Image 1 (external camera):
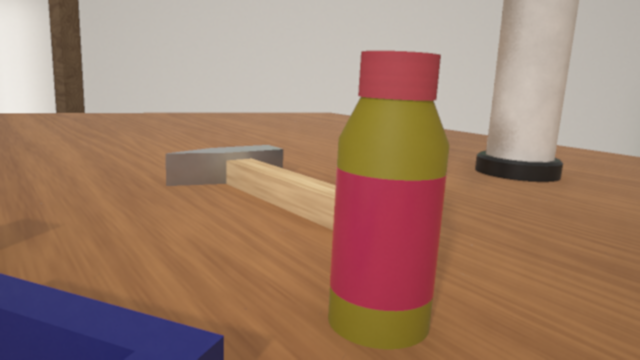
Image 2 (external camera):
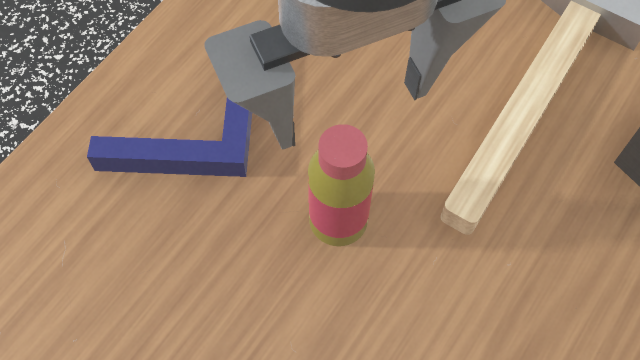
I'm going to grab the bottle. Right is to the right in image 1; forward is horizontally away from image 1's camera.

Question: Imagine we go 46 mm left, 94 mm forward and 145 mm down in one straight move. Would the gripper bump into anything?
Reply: Yes
